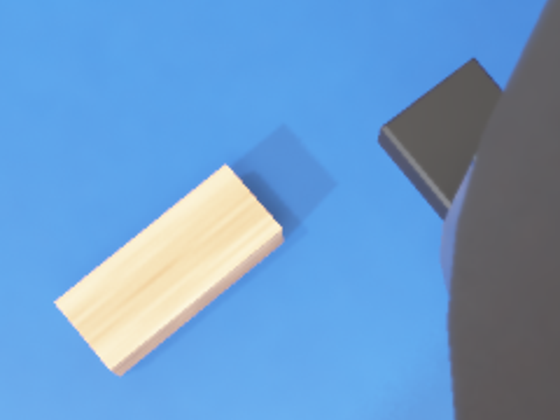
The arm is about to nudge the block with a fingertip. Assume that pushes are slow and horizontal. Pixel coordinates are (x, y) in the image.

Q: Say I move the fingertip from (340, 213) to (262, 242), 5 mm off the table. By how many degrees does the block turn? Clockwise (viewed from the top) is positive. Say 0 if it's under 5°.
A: 0
